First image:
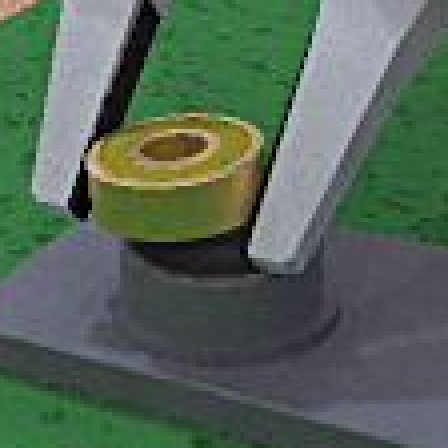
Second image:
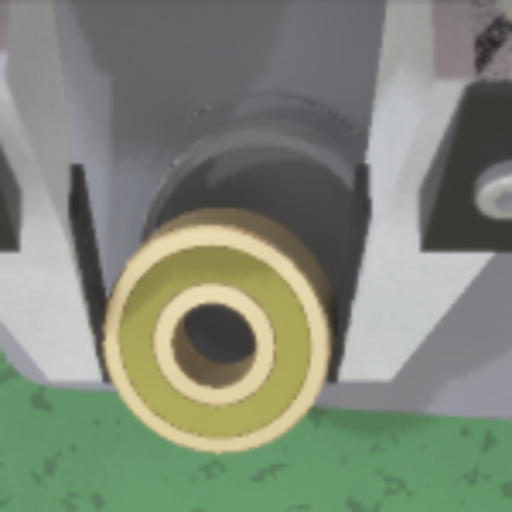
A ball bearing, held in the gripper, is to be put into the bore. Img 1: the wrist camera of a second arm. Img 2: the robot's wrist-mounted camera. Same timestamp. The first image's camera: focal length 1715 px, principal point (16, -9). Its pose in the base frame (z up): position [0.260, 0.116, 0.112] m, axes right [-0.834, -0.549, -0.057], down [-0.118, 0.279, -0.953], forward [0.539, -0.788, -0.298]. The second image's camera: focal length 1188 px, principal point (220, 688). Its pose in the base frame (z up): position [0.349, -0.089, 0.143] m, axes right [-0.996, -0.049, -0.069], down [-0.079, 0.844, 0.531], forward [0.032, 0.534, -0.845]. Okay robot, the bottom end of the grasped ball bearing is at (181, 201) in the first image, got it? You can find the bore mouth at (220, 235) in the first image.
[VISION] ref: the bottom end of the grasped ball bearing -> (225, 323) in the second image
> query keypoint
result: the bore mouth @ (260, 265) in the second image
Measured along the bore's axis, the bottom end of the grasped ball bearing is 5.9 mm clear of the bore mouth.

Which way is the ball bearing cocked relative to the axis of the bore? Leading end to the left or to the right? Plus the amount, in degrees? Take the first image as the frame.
right, 5°
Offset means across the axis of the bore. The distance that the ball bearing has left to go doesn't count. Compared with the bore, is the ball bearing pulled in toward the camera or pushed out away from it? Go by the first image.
Pulled in
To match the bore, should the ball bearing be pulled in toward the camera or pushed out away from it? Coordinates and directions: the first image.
Pushed out
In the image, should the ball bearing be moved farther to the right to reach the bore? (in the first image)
Yes
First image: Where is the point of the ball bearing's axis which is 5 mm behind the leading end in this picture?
(176, 164)
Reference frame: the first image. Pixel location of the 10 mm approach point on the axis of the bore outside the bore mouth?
(218, 162)
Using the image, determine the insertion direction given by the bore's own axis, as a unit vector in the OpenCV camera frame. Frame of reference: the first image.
[0.06, 0.95, 0.30]
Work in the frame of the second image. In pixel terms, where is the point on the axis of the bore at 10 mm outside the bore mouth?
(256, 289)
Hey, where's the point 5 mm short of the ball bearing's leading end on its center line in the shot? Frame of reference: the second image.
(217, 338)
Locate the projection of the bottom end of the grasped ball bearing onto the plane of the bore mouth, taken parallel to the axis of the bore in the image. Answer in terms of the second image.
(228, 307)
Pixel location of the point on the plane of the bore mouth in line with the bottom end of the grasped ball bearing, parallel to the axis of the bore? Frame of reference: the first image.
(182, 244)
